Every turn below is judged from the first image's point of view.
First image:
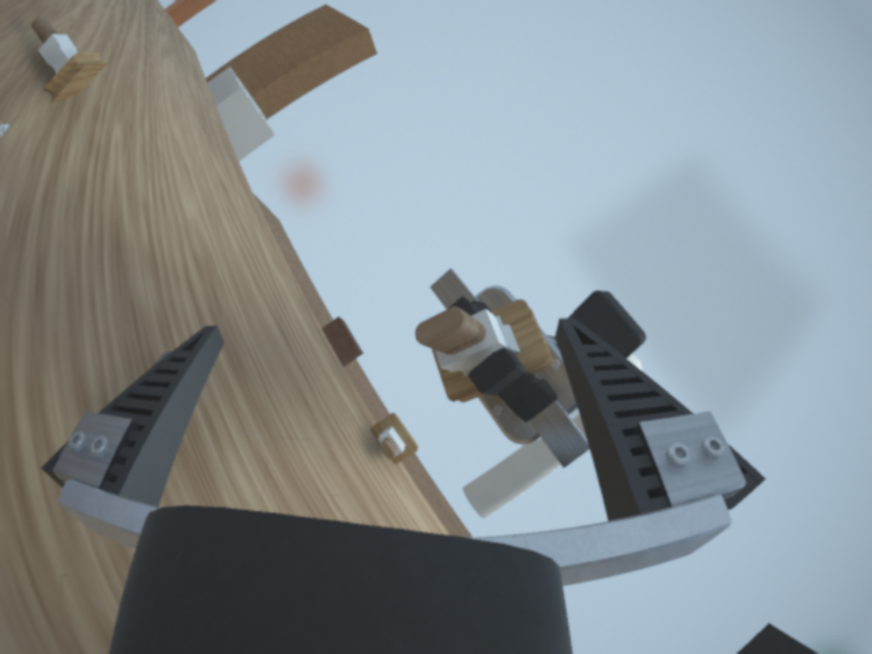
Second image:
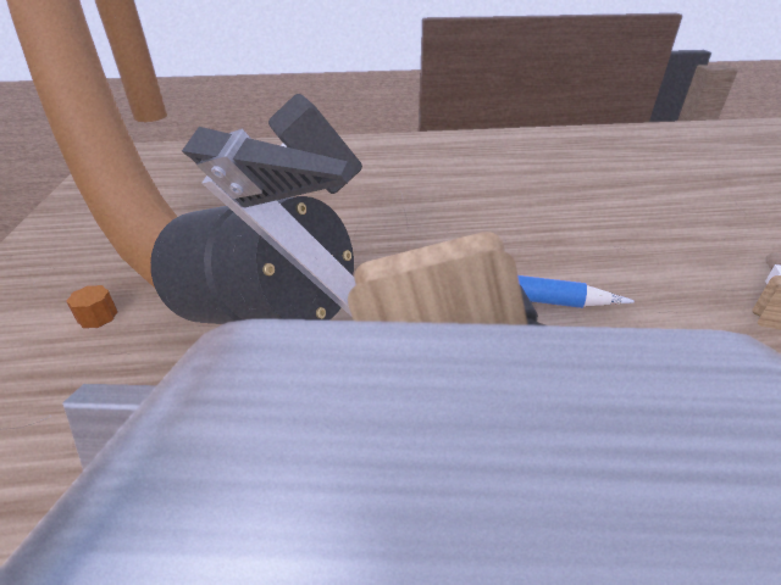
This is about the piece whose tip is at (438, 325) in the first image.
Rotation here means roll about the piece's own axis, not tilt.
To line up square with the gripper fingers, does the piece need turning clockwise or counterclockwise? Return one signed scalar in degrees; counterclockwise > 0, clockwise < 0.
16
